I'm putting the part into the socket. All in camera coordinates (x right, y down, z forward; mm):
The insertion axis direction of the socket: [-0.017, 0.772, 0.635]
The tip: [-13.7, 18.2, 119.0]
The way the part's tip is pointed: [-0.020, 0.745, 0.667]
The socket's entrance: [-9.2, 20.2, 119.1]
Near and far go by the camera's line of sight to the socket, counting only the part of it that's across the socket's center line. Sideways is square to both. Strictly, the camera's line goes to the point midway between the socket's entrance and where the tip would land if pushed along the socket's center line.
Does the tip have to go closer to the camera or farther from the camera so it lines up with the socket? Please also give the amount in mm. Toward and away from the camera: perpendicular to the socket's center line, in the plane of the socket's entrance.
Closer, 2 mm
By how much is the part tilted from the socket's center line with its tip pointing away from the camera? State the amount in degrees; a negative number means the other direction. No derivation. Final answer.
2
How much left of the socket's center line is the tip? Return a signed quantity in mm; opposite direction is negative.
4
